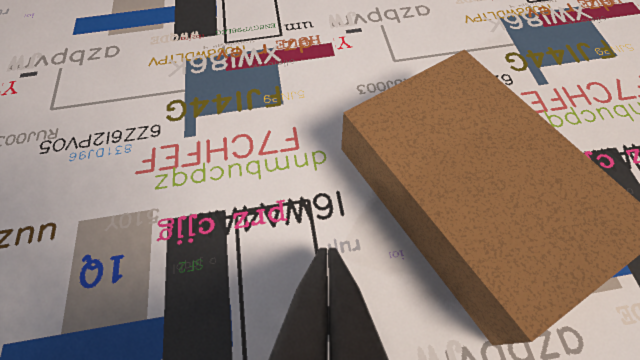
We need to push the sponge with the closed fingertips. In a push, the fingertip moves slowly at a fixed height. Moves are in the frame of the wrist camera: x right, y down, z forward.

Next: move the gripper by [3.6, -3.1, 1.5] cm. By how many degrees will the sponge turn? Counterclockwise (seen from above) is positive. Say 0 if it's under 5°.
-16

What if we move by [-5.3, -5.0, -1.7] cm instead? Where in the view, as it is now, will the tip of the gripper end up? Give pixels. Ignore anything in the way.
[163, 115]

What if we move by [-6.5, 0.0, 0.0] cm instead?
[150, 258]

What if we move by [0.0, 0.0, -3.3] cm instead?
[330, 285]
